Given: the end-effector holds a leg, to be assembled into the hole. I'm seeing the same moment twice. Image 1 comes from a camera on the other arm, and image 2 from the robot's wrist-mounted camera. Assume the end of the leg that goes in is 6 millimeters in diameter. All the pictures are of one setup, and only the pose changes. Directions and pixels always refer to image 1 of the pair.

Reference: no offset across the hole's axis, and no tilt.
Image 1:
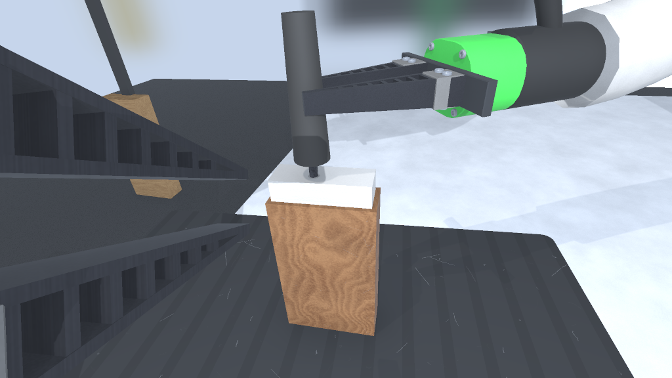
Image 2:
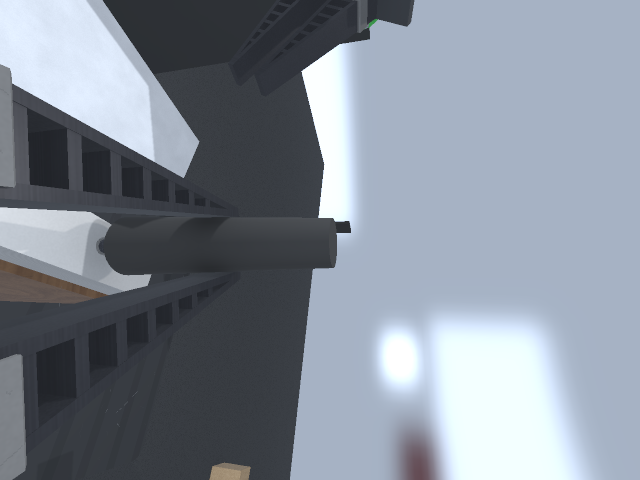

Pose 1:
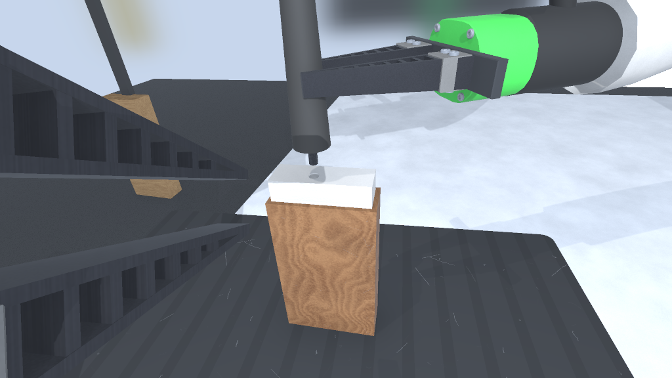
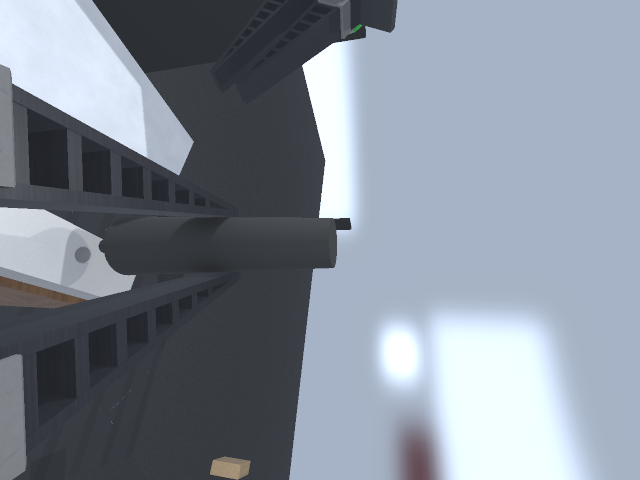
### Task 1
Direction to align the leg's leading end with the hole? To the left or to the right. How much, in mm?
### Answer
0.6 mm left
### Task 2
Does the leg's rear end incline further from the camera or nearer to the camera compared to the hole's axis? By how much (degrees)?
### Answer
0°
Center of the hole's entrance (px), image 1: (313, 175)
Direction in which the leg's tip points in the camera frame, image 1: [0.05, 0.84, 0.53]

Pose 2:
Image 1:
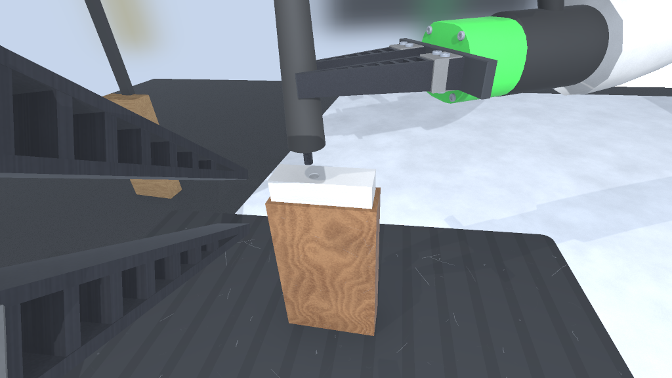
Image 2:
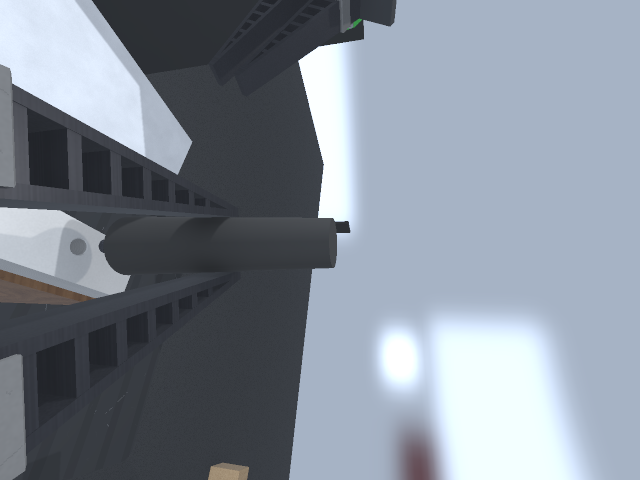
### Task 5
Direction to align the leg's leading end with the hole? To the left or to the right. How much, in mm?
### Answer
2.6 mm right
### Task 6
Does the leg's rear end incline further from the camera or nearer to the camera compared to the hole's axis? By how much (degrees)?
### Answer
0°
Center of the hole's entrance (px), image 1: (313, 175)
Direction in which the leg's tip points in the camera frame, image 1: [0.05, 0.85, 0.53]

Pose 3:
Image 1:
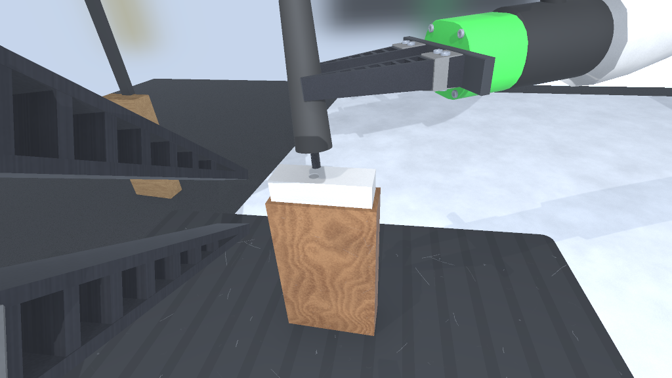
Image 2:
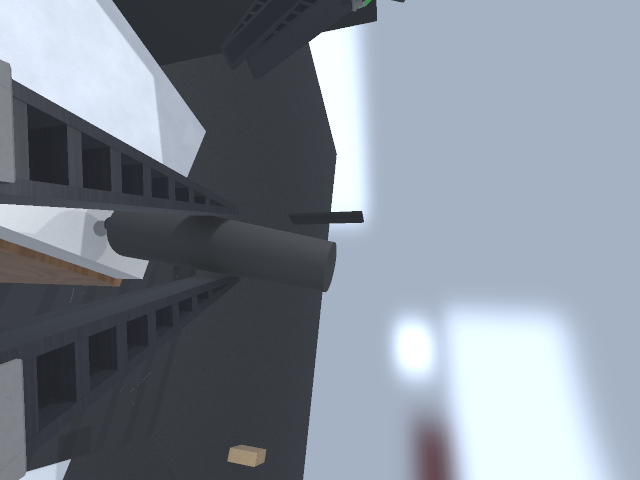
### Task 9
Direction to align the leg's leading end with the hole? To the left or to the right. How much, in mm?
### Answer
2.3 mm left
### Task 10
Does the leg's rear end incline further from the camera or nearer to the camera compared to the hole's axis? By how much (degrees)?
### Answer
10° further
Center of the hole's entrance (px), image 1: (313, 175)
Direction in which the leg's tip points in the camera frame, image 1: [0.10, 0.92, 0.37]

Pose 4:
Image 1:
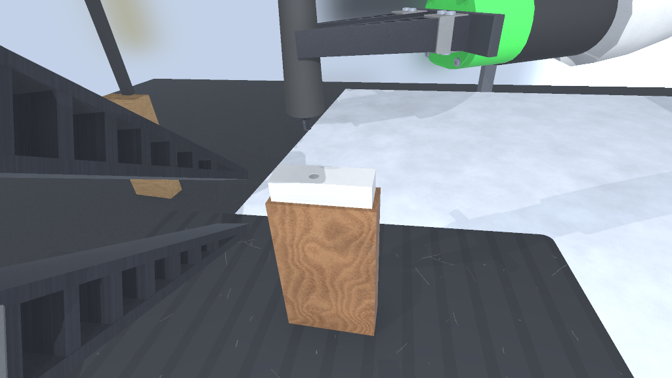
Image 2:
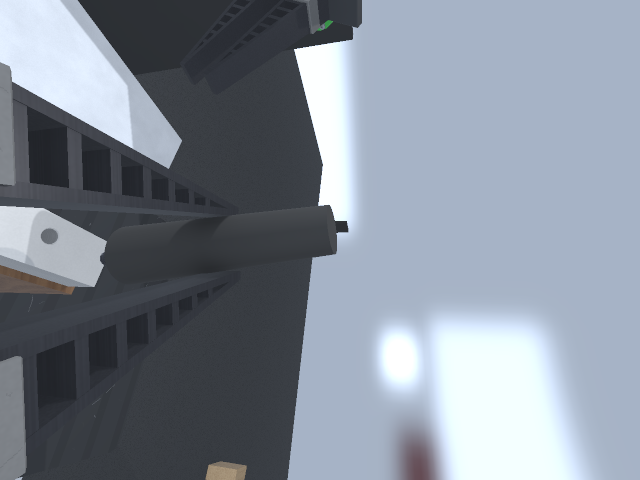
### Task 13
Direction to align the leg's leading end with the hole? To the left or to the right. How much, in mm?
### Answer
1.5 mm right
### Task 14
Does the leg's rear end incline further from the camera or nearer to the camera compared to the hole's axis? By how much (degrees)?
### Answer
6° nearer
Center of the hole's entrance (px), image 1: (313, 175)
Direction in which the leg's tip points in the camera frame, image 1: [0.02, 0.79, 0.61]

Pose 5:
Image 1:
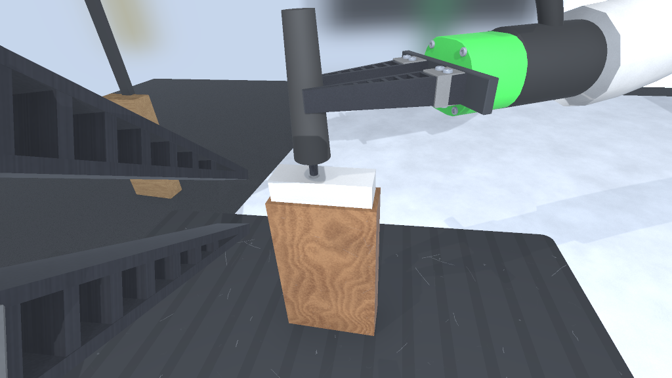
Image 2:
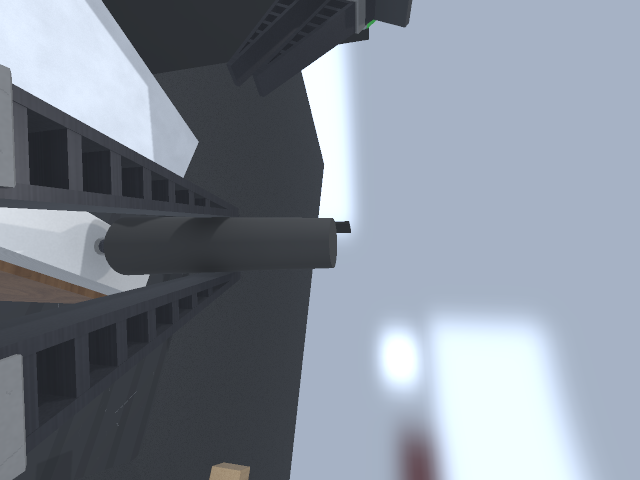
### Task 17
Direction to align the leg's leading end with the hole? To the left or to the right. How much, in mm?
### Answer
0.3 mm left
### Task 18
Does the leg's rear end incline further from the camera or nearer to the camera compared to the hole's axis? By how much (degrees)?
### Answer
0°
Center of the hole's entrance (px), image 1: (313, 175)
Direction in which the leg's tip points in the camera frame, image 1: [0.05, 0.85, 0.53]
